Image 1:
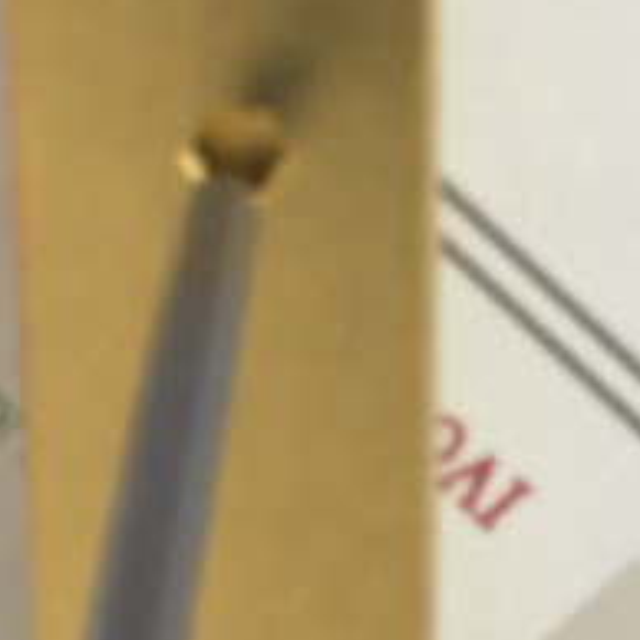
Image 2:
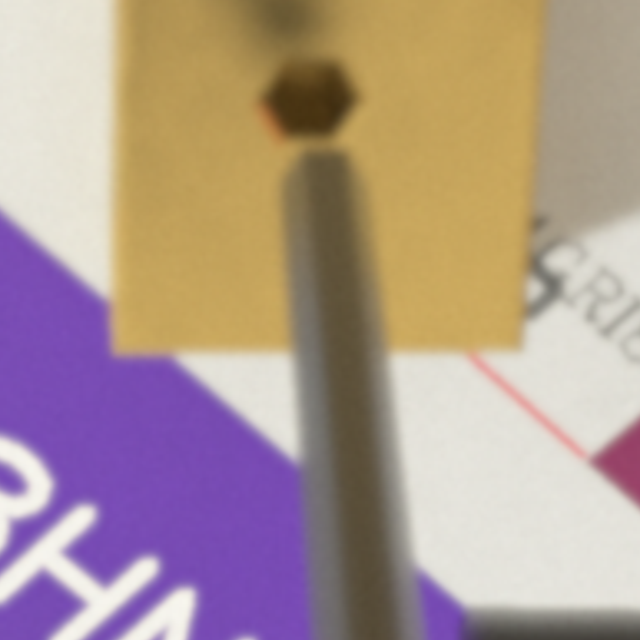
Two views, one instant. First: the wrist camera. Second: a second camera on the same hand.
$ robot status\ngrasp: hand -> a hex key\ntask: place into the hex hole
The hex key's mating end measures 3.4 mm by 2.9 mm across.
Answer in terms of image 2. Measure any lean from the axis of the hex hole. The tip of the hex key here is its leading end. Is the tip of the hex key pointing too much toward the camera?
No

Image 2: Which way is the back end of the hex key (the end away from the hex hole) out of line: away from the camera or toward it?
Toward it
